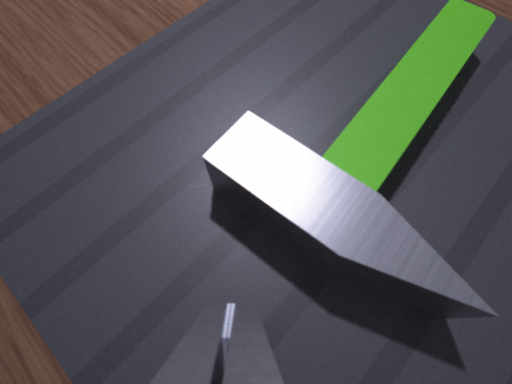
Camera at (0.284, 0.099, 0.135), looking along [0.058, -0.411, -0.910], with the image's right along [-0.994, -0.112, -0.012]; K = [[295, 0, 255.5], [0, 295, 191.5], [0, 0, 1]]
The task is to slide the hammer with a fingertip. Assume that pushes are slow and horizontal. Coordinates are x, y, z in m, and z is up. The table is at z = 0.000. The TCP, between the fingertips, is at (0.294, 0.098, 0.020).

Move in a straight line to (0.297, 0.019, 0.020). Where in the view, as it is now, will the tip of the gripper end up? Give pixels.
(249, 137)

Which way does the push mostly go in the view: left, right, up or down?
up

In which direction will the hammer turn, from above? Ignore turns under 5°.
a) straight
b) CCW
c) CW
c

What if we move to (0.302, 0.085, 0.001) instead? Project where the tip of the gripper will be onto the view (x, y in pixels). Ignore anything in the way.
(221, 287)

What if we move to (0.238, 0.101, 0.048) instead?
(433, 359)

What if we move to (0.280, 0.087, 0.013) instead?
(272, 296)

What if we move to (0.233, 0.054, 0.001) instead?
(378, 236)

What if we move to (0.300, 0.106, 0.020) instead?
(211, 343)

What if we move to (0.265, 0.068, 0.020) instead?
(315, 248)
